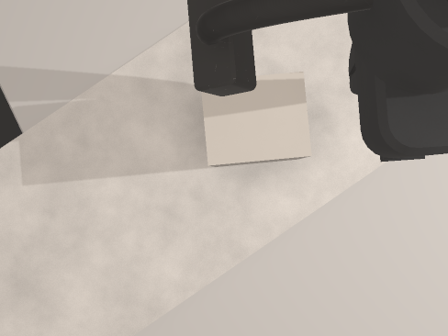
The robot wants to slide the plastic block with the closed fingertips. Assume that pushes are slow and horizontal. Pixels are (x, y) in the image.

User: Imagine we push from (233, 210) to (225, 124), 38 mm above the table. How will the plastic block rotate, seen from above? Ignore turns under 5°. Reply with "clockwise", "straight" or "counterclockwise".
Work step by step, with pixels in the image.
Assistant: In the image, it goes mostly up.
The center of mass is at (254, 124).
The push's line passes left of the center of mass.
Pushing up, left of the center of mass, turns it clockwise.
Answer: clockwise
